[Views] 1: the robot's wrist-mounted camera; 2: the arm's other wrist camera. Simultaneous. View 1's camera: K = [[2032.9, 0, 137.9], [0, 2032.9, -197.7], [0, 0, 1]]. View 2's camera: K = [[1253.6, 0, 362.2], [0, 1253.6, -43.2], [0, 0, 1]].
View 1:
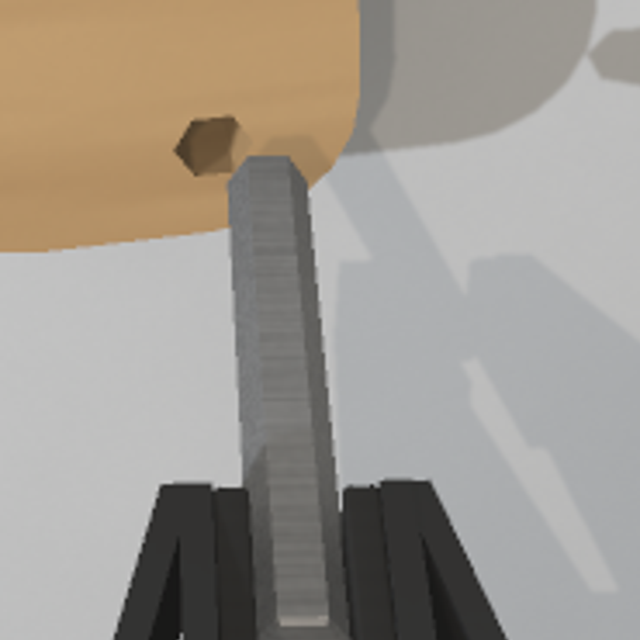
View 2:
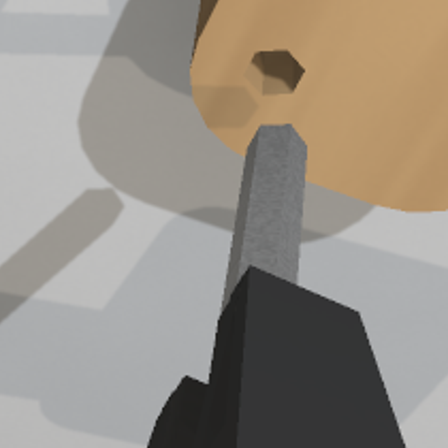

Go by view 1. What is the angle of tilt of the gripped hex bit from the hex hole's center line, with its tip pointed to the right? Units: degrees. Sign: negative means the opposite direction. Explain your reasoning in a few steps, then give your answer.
Tip at [266, 178]
30 mm back along its center line: [294, 537]
If it were straight, that would be at [349, 503]
The difference has a component of 61.6 px to the left
At about 17.14 px/mm, that's 61.6 / 17.14 = 3.6 mm
Its rear end leans asin(3.6 / 30) = 7° that way, so its tip points to the right
=> 7
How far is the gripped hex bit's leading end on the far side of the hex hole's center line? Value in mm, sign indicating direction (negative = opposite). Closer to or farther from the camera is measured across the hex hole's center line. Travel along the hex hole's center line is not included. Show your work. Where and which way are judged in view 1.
View 1: tip at [266, 178], hex hole at [213, 146]
View 2: tip at [277, 145], hex hole at [274, 72]
Let g be the gap along the axis, d the offset away from view 1's camera, and s the offset to the right in view 1
s ≈ 3.2 mm
In view 1 it looks 3.0 mm out along the axis: 0.62 g + 0.78 d - 0.01 s = 3.0
In view 2 it looks 0.7 mm across the axis (right is positive): -0.97 d - 0.22 s = 0.7
Solving: g = 6.7 mm, d = -1.4 mm
=> -1.4
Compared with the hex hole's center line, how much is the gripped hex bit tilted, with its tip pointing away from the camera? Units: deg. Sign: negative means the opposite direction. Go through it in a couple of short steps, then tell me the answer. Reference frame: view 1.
Tip at [266, 178]
30 mm back along its center line: [294, 537]
If it were straight, that would be at [349, 503]
The difference has a component of 24.0 px further from the camera
At about 12.08 px/mm, that's 24.0 / 12.08 = 2.0 mm
Its rear end leans asin(2.0 / 30) = 4° that way, so its tip points nearer to the camera
=> -4
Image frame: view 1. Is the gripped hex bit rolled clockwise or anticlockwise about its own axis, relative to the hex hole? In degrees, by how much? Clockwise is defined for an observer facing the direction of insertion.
Clockwise, 2°
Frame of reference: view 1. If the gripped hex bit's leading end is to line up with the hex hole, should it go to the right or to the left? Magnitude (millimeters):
Left, 3.2 mm
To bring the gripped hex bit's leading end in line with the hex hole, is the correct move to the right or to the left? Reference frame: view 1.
Left
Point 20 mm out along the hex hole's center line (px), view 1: [255, 333]
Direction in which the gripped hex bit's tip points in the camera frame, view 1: [0.00, -0.55, 0.84]
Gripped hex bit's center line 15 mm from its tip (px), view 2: [266, 241]
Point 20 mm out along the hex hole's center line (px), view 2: [266, 214]
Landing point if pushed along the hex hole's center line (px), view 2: [279, 101]
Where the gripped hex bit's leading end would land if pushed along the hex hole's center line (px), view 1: [252, 121]
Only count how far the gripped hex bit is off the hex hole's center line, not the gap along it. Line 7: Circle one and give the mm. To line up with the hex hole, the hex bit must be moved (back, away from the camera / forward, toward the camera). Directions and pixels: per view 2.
Forward, toward the camera, 3.5 mm
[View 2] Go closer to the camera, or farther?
Closer.
